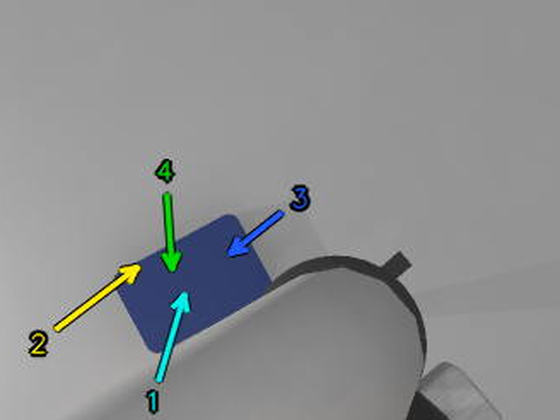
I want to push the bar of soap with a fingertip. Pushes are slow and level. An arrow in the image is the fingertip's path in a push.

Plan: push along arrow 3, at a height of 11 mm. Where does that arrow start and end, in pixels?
From (280, 213) to (231, 252)

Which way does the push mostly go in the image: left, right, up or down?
left

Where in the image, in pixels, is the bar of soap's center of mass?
(194, 283)

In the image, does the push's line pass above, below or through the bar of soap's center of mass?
Through it

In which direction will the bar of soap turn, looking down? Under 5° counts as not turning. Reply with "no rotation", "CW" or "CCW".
no rotation
